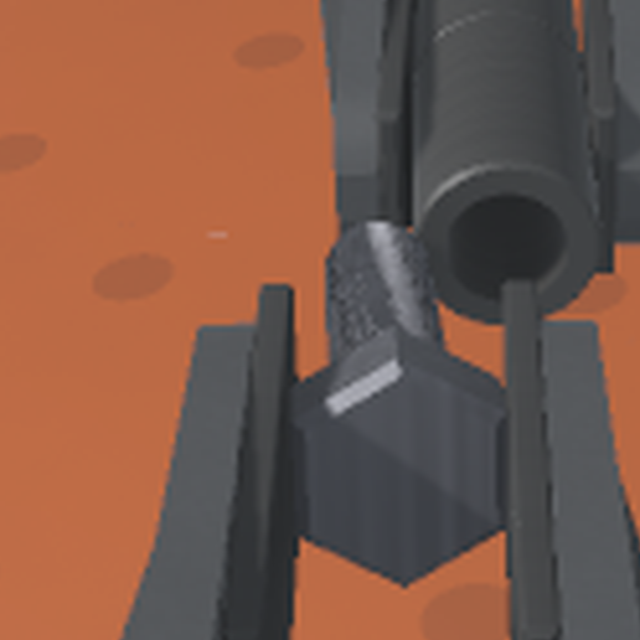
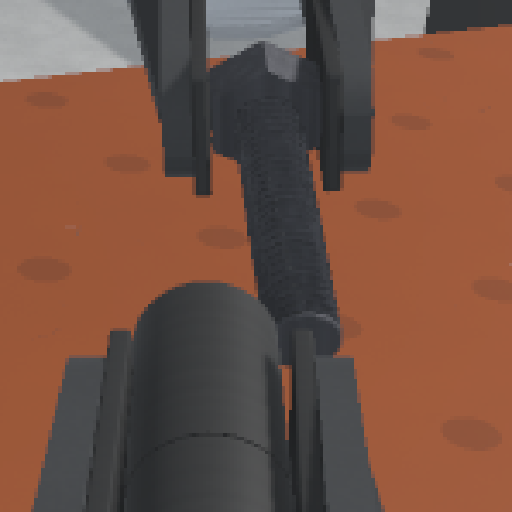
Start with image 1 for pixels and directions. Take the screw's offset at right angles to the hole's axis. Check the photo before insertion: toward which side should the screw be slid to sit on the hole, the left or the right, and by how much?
The right, 9.7 mm
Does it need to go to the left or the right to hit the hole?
right
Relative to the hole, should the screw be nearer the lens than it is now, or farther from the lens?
Nearer
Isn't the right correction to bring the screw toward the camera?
Yes
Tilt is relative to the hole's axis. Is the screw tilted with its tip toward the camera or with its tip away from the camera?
It's tilted 14° with its tip away from the camera.
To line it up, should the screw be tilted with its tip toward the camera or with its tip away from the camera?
Tilt it 14° with its tip toward the camera.
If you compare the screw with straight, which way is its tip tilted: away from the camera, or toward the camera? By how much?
Away from the camera, 14 degrees
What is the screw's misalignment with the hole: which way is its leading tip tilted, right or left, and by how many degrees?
Left, 3 degrees
